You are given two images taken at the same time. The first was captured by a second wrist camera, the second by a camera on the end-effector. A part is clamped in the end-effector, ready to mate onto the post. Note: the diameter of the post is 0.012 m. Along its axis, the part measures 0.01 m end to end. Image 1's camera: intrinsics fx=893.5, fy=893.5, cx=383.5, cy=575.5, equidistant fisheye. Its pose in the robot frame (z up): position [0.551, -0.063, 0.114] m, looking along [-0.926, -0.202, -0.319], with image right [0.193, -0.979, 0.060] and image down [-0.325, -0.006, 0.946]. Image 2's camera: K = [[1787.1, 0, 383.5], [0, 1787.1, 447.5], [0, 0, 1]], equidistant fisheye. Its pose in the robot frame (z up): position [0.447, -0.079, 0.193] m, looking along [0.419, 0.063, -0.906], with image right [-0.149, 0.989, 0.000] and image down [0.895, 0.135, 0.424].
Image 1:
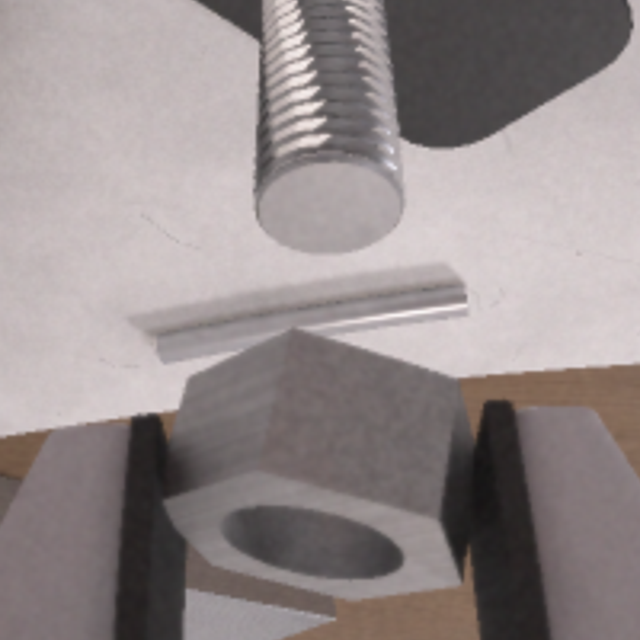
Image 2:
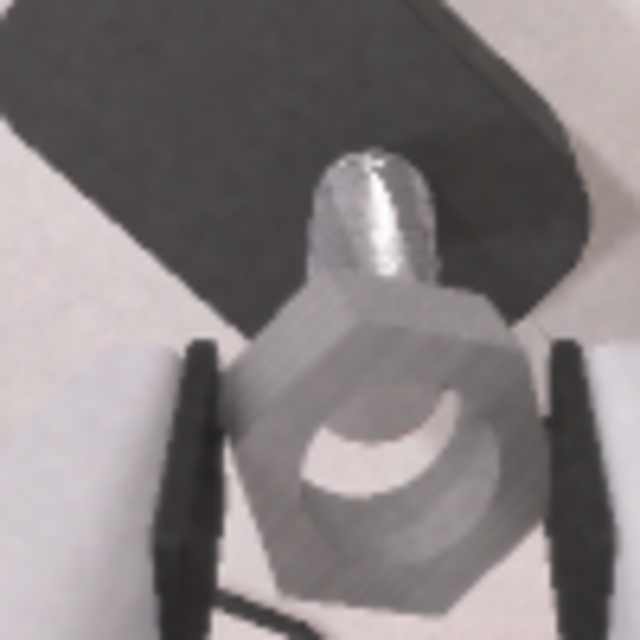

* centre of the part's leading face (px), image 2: (367, 410)
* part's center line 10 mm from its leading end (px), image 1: (311, 543)
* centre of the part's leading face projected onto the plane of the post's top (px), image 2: (369, 325)
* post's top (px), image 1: (329, 211)
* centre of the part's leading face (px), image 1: (338, 415)
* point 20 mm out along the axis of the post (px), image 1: (339, 438)
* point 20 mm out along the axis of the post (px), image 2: (368, 494)
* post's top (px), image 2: (370, 377)
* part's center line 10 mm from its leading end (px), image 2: (400, 474)
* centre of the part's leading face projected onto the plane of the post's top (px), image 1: (331, 245)
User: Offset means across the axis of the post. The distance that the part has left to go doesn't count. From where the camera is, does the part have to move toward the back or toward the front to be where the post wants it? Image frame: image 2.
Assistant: back
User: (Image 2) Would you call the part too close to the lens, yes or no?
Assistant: Yes
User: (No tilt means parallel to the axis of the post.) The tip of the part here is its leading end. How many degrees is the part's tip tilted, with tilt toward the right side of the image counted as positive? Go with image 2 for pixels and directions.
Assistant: -13°
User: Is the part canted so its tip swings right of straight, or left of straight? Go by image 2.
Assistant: Left
